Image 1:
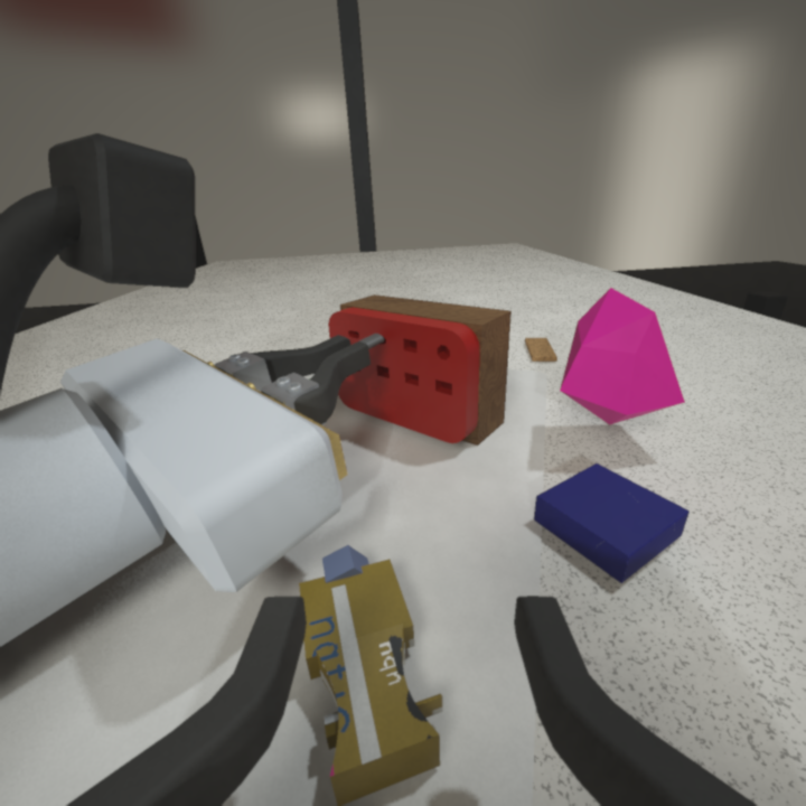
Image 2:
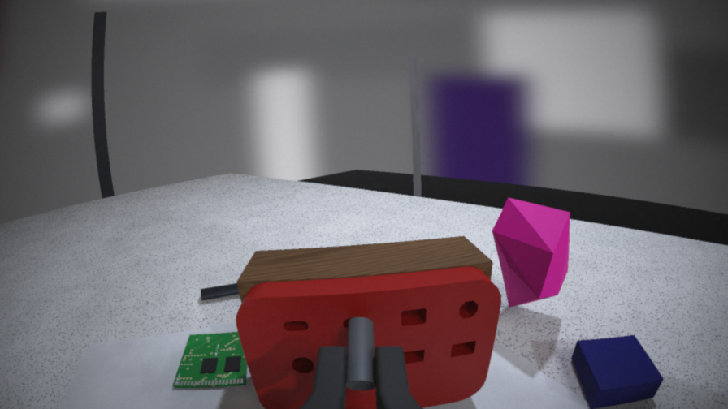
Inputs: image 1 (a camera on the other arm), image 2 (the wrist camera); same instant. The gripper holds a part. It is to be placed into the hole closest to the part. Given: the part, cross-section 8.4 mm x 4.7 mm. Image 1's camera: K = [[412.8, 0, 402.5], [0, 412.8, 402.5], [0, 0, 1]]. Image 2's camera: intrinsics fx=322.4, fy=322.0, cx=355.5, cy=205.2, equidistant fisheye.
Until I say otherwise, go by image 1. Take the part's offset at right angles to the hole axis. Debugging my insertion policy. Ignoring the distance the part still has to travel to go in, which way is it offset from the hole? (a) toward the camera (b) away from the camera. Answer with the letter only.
a
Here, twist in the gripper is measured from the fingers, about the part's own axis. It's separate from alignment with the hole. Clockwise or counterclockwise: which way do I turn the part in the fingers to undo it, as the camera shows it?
counterclockwise
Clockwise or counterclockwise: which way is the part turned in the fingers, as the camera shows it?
clockwise
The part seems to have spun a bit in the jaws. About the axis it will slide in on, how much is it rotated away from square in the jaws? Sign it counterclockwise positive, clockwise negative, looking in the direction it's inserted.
-6°
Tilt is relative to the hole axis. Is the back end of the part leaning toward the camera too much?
No
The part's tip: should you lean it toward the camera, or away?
away
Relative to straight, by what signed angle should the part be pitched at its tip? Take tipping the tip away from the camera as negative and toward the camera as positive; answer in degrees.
-6°
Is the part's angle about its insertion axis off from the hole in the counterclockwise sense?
No.
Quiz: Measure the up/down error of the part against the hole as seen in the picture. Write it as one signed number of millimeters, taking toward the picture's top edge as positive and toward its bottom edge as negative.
+1.4 mm
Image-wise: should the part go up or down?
Down
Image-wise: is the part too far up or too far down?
Too far up
